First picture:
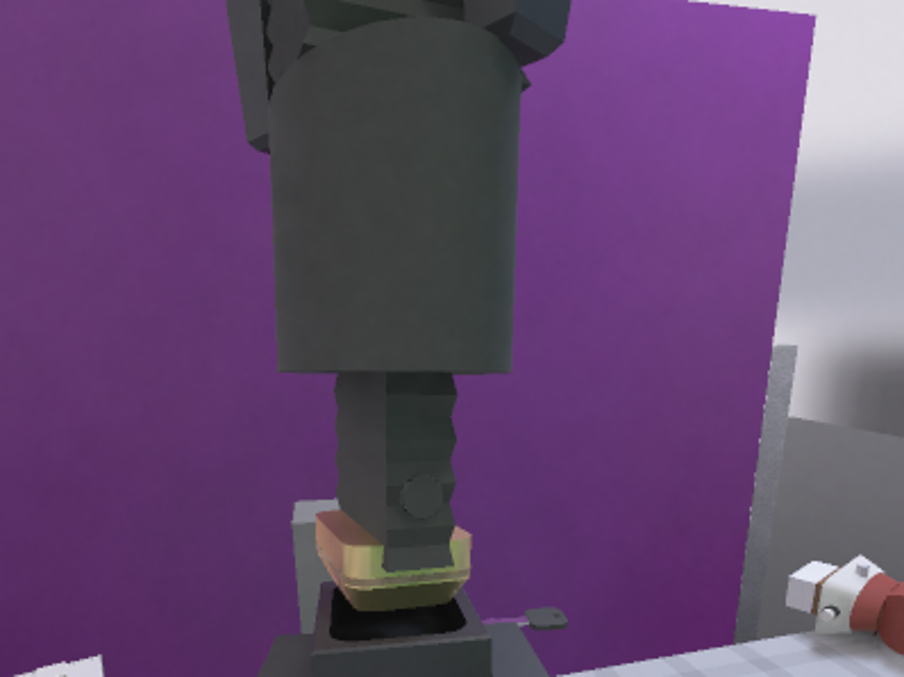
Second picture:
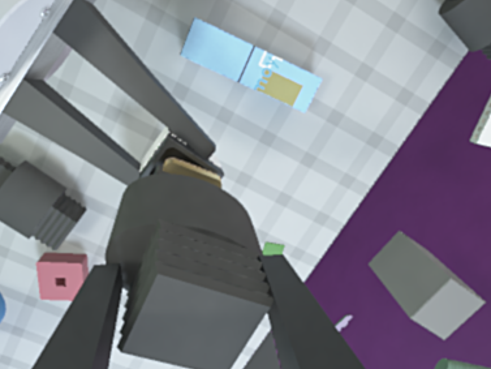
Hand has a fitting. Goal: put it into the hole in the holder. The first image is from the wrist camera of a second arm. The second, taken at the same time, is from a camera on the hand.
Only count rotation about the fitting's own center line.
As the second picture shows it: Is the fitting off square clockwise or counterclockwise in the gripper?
clockwise
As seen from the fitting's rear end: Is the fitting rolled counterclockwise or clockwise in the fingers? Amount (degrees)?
clockwise, 25 deg
